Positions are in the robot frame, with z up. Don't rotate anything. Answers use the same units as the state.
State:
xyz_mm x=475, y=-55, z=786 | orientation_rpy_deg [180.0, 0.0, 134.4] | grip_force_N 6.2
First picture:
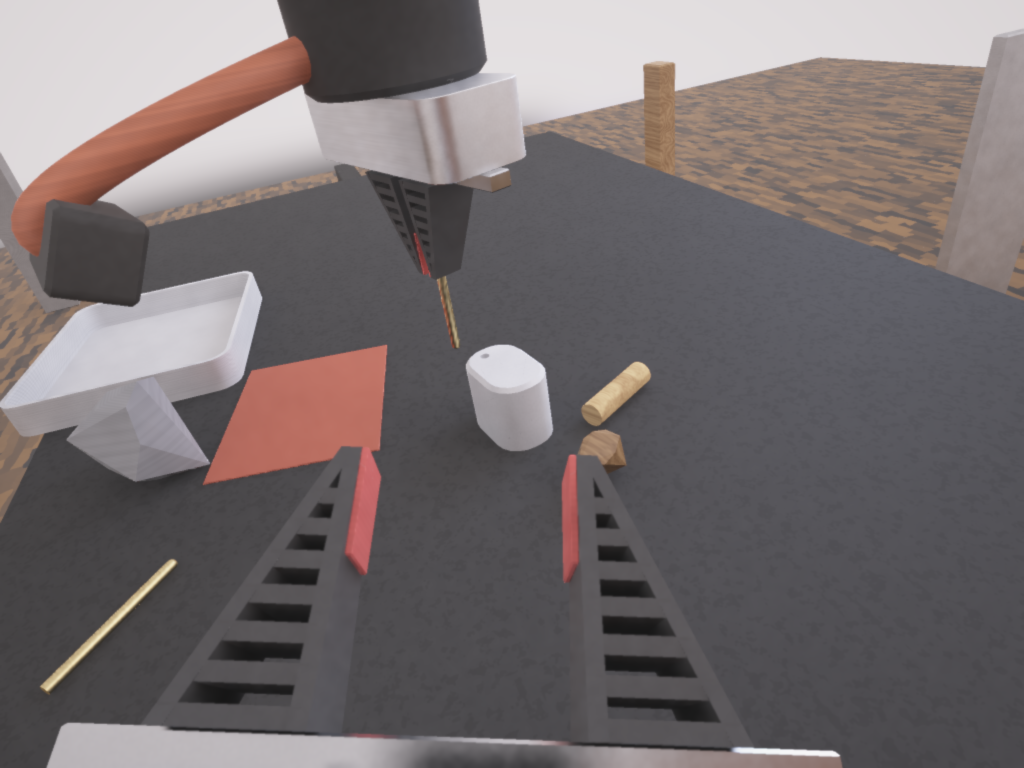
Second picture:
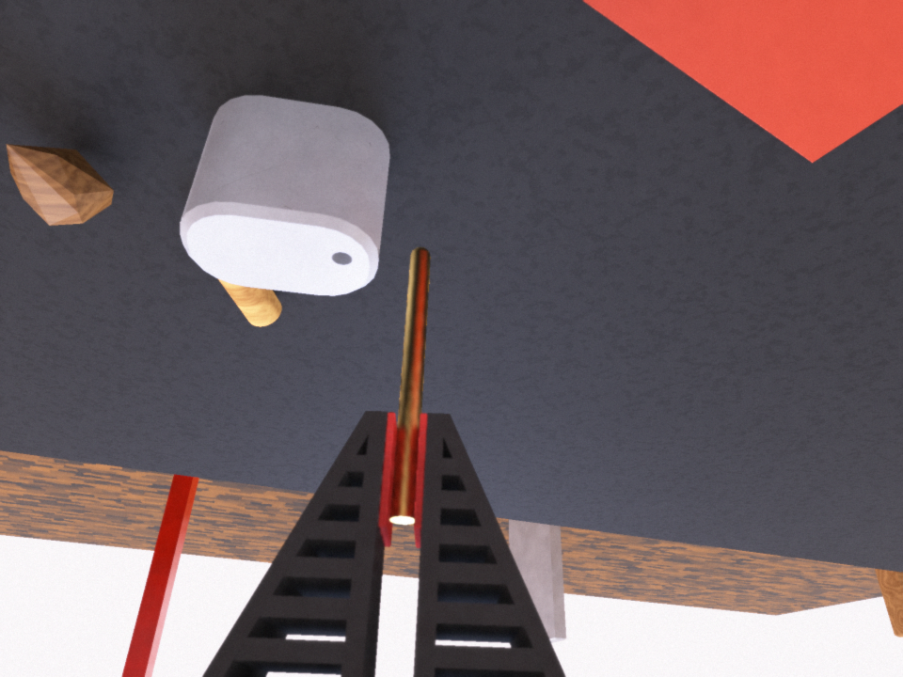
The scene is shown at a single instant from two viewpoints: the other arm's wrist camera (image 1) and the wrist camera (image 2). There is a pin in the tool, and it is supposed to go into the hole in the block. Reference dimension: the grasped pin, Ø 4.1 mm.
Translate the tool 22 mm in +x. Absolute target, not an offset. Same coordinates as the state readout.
x=497, y=-55, z=786
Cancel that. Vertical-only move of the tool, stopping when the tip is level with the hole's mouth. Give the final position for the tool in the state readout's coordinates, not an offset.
x=475, y=-55, z=786
